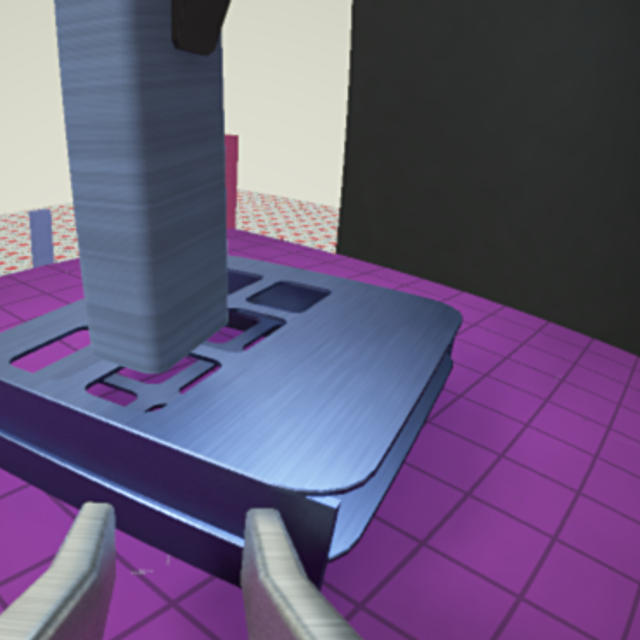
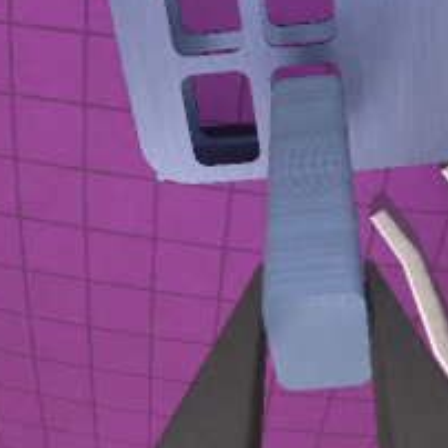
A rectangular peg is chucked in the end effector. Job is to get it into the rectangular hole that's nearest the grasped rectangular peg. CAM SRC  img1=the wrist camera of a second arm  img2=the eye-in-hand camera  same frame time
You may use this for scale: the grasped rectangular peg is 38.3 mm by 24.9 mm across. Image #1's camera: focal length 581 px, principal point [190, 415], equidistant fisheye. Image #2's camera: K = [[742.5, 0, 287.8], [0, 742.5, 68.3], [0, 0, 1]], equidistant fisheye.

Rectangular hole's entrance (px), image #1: [155, 375]
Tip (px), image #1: [162, 335]
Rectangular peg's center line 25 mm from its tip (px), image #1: [156, 251]
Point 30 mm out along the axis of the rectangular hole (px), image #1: [154, 275]
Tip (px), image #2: [311, 123]
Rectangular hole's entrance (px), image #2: [309, 112]
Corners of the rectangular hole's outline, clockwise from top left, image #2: [268, 67], [339, 60], [347, 154], [280, 160]
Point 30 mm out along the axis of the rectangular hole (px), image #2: [309, 154]
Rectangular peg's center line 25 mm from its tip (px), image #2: [313, 166]
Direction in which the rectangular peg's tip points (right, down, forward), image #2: [0.00, -0.50, 0.86]
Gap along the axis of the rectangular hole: 12.0 mm
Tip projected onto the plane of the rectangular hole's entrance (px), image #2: [311, 107]
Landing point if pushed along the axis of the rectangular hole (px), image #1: [162, 373]
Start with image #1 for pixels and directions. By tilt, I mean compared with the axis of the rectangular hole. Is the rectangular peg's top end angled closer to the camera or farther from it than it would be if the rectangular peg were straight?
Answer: It's angled closer to the camera.
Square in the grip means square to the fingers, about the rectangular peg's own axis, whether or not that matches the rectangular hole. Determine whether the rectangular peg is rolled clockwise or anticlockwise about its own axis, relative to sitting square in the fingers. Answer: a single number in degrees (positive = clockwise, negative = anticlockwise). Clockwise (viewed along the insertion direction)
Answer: -5
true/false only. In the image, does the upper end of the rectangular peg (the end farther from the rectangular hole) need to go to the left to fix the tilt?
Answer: false
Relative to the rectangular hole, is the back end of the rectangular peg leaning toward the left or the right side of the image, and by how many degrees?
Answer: Toward the left side, 3 degrees
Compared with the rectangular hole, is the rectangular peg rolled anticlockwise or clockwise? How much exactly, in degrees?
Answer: Anticlockwise, 1°
